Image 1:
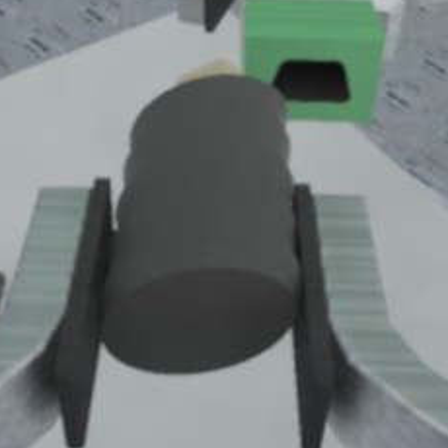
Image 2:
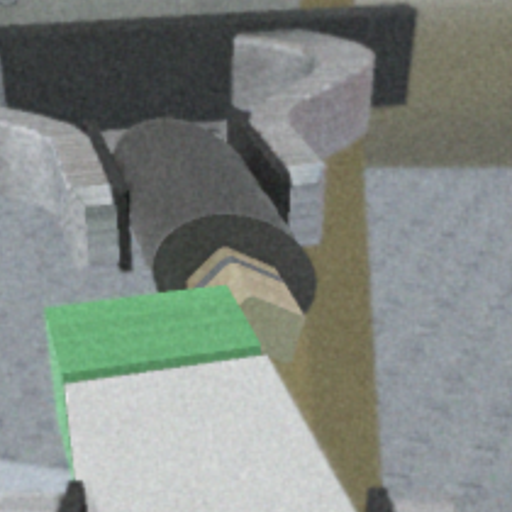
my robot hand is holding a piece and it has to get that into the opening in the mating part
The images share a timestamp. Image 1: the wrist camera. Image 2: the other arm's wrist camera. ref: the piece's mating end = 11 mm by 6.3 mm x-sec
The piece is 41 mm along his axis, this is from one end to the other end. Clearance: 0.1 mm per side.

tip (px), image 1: (209, 84)
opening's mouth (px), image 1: (310, 81)
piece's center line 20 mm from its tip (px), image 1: (204, 179)
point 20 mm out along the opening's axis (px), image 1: (324, 176)
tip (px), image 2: (263, 328)
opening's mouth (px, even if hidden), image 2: (140, 353)
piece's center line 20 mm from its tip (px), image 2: (216, 242)
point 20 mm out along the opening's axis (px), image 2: (106, 263)
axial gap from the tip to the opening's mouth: 1.4 mm
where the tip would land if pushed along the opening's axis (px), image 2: (267, 335)
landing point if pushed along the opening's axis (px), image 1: (210, 78)
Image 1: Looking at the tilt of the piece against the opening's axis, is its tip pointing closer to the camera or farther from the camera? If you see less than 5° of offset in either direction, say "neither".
neither
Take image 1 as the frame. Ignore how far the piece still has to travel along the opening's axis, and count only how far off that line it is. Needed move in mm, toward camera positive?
-1.5 mm
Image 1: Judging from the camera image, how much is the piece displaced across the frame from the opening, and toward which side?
13.6 mm toward the left
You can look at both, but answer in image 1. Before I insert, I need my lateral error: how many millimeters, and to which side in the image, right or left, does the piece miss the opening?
13.6 mm, left
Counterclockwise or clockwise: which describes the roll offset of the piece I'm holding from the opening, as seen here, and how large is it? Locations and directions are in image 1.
Counterclockwise, 30°.
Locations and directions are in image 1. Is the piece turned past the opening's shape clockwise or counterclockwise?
counterclockwise
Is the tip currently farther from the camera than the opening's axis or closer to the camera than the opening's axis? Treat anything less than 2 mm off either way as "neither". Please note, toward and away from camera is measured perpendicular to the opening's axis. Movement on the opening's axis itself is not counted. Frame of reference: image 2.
farther
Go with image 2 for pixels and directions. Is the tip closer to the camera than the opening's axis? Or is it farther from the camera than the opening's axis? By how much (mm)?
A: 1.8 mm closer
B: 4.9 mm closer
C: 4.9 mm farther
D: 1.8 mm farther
C
